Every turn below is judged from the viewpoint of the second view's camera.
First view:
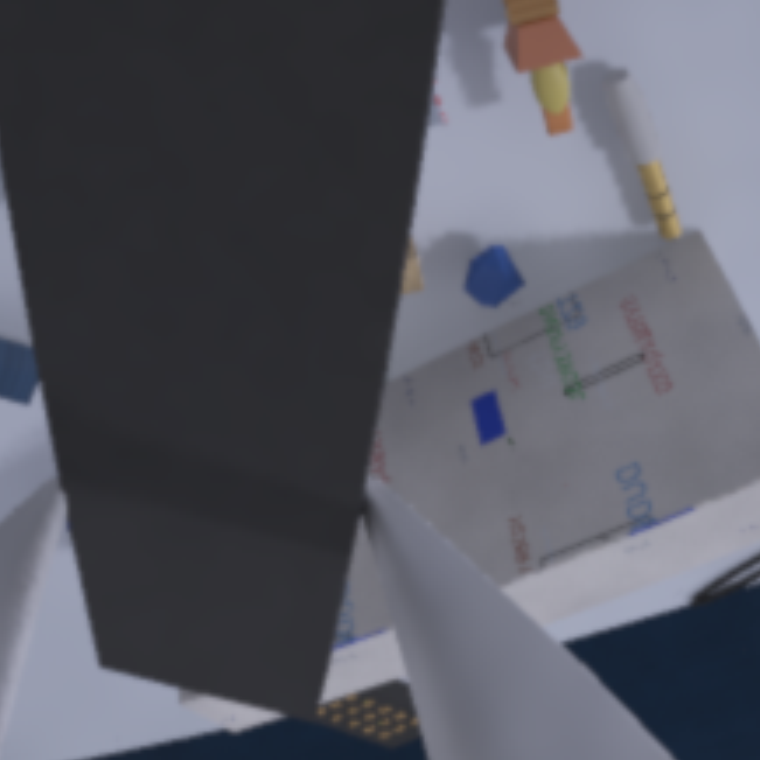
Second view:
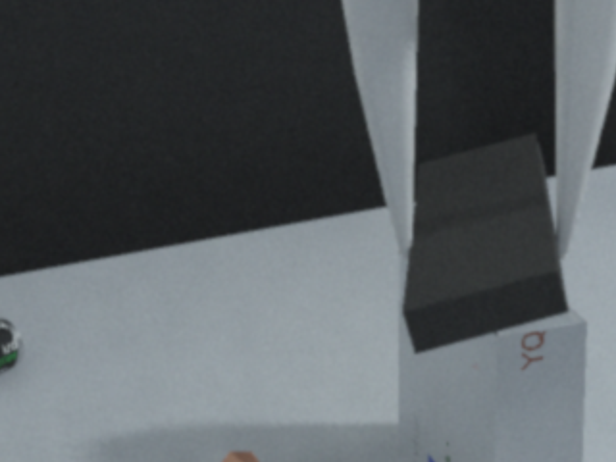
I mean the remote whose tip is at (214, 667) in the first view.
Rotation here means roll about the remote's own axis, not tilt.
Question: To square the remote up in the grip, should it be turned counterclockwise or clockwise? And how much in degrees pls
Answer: clockwise, 16 degrees
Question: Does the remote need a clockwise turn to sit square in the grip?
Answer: yes
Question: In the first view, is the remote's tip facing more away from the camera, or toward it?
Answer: away
